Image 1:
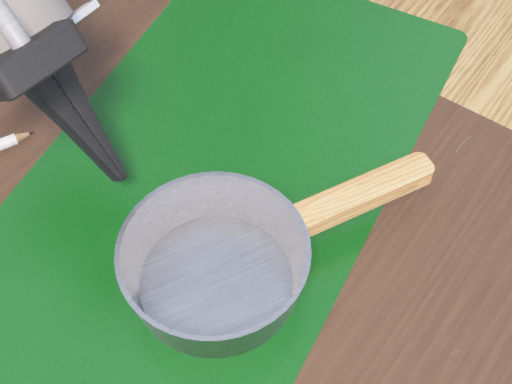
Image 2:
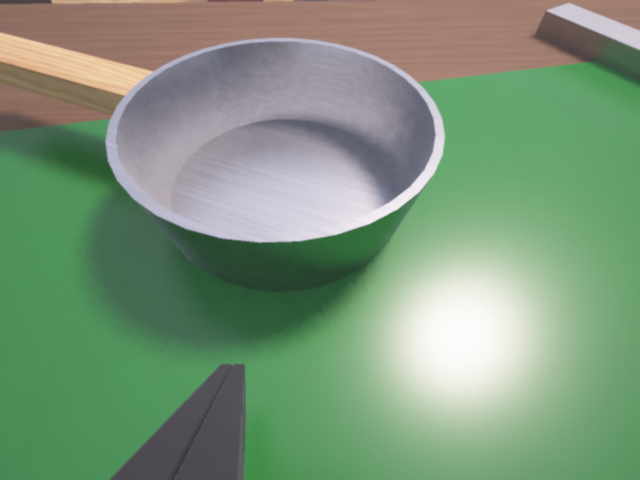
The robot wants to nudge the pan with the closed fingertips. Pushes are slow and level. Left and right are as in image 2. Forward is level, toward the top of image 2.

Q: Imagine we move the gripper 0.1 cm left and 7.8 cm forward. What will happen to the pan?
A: It slides along with almost no turn.

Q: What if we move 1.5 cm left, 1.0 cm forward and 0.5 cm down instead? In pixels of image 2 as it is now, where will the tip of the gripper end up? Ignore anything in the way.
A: (194, 359)

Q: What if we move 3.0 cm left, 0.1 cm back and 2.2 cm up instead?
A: (87, 366)

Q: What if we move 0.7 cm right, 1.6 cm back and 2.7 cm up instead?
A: (237, 439)

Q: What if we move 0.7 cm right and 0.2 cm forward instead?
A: (259, 381)

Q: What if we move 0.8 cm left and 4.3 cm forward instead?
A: (228, 261)
